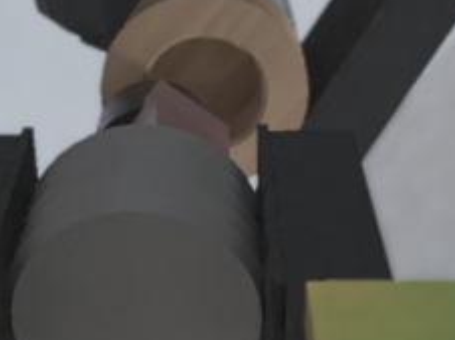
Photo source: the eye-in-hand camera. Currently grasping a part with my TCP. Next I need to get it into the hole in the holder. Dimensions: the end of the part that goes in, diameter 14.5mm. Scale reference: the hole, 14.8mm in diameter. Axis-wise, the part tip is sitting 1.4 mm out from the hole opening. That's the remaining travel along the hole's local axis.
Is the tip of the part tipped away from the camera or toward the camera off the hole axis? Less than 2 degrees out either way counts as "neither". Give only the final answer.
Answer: neither
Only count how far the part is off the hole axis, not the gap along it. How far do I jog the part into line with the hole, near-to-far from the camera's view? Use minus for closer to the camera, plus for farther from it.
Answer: -4.0 mm
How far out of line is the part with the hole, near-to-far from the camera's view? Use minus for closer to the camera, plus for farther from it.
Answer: +4.0 mm
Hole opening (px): (204, 95)
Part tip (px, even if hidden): (156, 127)
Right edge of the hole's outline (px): (263, 98)
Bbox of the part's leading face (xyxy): [108, 81, 204, 171]
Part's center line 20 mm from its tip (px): (149, 200)
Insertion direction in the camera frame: [-0.02, -0.52, 0.85]
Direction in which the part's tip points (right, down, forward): [-0.01, -0.51, 0.86]
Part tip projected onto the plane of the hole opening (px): (156, 122)
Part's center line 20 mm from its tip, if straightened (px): (149, 201)
